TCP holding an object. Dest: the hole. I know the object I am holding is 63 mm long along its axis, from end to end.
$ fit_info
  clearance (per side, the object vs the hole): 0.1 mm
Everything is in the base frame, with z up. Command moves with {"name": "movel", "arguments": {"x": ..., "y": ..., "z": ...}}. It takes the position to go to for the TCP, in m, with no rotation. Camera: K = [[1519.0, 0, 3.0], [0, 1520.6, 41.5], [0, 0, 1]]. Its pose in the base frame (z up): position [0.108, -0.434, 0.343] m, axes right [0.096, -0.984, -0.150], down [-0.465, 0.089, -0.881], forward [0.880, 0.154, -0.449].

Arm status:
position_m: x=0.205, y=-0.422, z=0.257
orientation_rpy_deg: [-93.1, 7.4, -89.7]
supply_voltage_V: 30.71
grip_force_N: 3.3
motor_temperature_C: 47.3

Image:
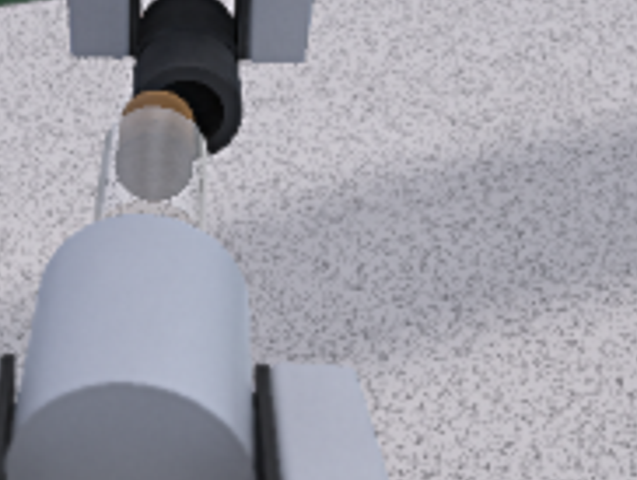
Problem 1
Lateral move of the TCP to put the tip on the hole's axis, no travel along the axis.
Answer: {"name": "movel", "arguments": {"x": 0.205, "y": -0.425, "z": 0.256}}

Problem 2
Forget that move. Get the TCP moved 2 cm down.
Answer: {"name": "movel", "arguments": {"x": 0.205, "y": -0.422, "z": 0.237}}

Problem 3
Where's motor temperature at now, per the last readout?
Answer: 47.3 C
